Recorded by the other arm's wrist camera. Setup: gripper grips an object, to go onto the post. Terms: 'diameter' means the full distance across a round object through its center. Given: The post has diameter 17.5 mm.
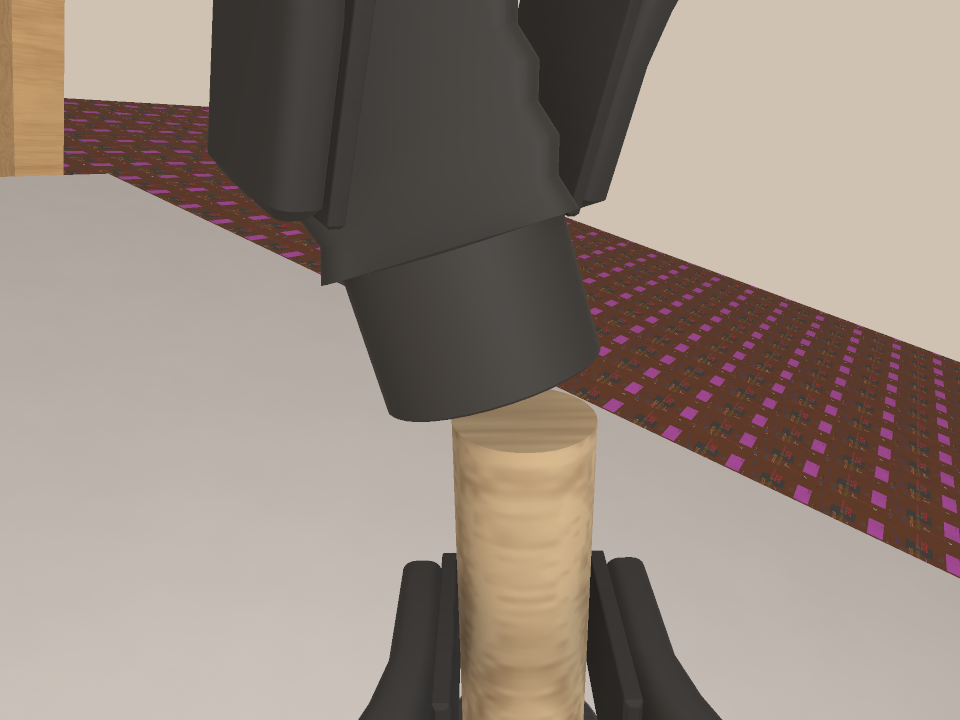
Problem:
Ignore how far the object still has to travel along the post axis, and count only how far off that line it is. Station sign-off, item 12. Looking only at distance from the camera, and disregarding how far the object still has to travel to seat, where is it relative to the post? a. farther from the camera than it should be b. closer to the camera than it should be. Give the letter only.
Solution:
a
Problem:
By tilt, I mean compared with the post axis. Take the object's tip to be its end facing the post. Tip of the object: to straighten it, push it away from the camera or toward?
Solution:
Away
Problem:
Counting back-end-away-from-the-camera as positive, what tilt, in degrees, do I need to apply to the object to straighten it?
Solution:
-8 degrees
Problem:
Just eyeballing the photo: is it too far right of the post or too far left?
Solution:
It's too far left.
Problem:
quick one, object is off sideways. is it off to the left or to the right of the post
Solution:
to the left
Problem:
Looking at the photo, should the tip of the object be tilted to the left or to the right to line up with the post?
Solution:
To the left.
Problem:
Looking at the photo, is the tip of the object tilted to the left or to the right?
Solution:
To the right.
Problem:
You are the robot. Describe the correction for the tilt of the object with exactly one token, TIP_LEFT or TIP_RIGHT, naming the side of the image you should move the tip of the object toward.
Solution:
TIP_LEFT
